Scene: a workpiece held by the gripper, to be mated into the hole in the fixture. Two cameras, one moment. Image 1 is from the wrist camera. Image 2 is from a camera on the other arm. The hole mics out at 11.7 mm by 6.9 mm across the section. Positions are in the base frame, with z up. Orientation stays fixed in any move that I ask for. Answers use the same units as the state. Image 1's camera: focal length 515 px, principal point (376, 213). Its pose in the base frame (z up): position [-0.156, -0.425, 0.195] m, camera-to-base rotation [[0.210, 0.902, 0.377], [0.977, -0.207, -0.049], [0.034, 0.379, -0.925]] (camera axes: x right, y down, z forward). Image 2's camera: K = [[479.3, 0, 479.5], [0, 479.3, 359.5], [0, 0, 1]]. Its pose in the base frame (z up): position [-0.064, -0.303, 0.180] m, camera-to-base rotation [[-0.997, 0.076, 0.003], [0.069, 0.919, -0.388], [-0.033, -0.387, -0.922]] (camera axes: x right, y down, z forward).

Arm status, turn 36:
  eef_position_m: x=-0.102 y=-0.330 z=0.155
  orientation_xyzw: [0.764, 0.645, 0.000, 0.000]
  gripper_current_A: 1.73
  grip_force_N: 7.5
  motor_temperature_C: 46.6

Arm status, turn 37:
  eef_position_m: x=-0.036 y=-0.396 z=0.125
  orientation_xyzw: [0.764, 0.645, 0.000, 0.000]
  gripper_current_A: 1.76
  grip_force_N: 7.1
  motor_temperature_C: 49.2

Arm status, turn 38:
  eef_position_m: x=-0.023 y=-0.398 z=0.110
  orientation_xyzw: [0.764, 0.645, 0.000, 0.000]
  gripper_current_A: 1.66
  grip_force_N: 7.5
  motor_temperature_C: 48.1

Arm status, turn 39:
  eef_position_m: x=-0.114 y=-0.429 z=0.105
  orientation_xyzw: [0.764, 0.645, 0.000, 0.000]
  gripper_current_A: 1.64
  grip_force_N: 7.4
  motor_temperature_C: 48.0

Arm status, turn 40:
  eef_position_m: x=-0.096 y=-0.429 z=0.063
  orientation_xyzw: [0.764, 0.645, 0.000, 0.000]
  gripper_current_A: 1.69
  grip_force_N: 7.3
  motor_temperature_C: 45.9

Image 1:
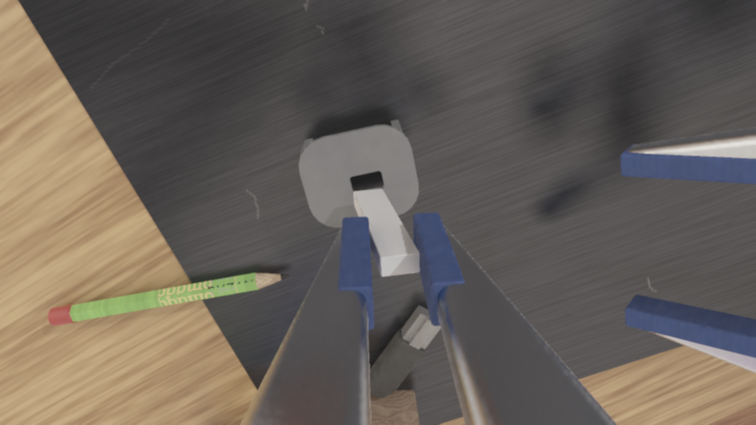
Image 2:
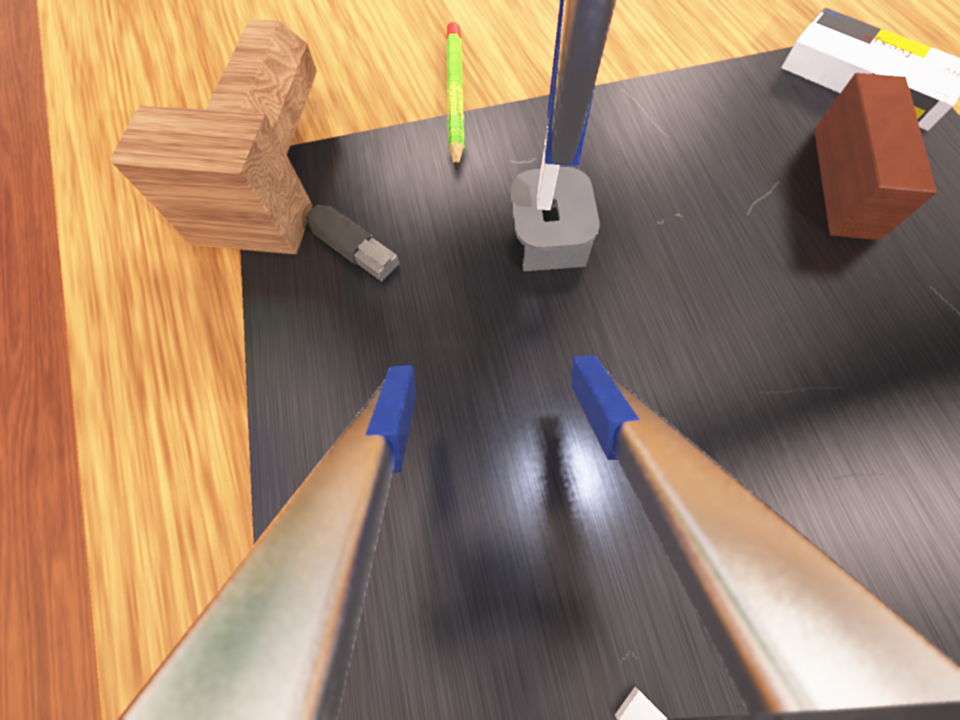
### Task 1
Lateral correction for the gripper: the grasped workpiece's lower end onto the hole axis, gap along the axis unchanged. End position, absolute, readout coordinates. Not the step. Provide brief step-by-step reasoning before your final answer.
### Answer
Now at x=-0.096 y=-0.429 z=0.063
Move by x=-0.003 y=0.000 z=0.000
x: -0.096 - 0.003 = -0.099
y: -0.429 + 0.000 = -0.429
z: 0.063 + 0.000 = 0.063
Answer: x=-0.099 y=-0.429 z=0.063
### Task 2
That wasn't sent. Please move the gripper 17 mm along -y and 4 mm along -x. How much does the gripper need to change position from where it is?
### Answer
x=-0.004 y=-0.017 z=0.000
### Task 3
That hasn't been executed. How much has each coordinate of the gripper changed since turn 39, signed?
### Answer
x=0.018 y=0.000 z=-0.042
